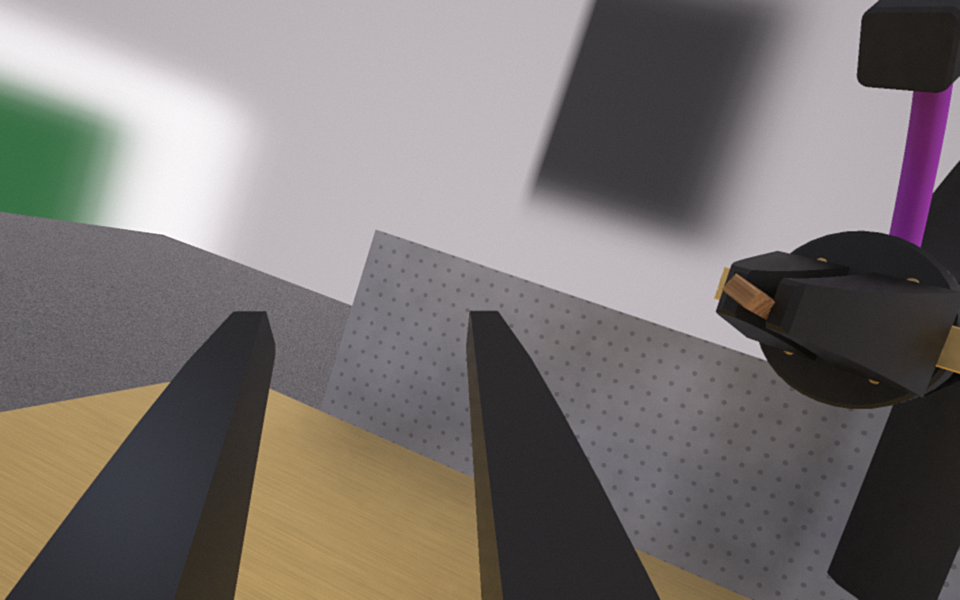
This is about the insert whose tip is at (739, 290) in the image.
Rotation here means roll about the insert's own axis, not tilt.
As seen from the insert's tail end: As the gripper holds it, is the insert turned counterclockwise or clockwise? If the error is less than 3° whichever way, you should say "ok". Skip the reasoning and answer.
counterclockwise
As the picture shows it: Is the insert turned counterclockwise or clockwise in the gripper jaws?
clockwise
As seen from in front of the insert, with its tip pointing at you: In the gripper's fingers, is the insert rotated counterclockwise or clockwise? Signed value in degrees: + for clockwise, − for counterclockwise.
22
